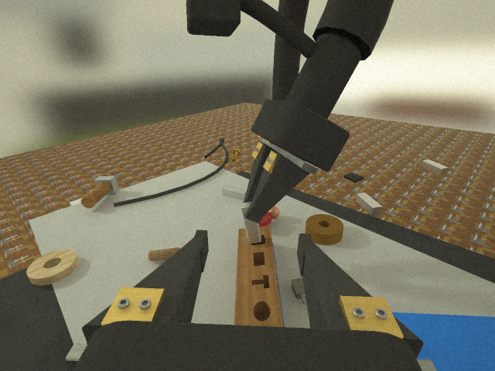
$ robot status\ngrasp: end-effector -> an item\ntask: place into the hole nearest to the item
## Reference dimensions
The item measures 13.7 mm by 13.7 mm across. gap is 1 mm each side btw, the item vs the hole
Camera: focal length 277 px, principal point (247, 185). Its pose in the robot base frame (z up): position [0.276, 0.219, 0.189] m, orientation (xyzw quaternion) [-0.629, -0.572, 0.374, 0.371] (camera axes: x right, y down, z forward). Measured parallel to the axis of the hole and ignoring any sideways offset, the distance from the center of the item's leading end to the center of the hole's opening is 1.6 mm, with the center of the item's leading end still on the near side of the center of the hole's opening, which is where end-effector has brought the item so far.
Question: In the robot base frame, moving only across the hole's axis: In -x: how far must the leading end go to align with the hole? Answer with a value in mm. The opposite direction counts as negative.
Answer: 2.3
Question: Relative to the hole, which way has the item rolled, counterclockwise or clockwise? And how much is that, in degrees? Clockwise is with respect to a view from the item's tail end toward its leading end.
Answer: Can't tell exactly from this view: somewhere between 8° clockwise and 22° counterclockwise. A closer look or another angle would help.
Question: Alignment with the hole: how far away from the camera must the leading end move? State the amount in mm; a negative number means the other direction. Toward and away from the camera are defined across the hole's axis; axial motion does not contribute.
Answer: 2.3
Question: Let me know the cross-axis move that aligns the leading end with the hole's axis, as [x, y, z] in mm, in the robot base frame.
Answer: [-2.3, 3.1, 0.2]
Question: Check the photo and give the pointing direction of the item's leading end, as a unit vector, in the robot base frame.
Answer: [0.18, 0.13, -0.97]
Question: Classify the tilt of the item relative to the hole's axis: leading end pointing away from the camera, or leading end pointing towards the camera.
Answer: towards
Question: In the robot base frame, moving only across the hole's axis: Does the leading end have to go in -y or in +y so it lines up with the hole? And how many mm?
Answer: 3.1 mm +y
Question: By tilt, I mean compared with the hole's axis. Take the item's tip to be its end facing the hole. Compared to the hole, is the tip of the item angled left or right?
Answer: Right.
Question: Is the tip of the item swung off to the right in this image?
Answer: Yes.
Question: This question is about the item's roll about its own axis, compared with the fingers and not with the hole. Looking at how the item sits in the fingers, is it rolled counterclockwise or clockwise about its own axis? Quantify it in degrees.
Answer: Can't tell exactly from this view: somewhere between 28° clockwise and 2° counterclockwise. A closer look or another angle would help.
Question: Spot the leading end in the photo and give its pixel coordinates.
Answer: (254, 240)
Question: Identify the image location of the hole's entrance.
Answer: (257, 239)
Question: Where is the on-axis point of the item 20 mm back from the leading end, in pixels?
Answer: (251, 222)
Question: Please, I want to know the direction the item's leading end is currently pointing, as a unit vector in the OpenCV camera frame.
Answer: [0.19, 0.94, 0.28]
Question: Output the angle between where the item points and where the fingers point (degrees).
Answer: 38
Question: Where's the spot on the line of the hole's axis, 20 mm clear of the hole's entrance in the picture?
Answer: (255, 224)
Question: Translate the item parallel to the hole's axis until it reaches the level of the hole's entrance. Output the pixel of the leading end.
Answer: (255, 241)
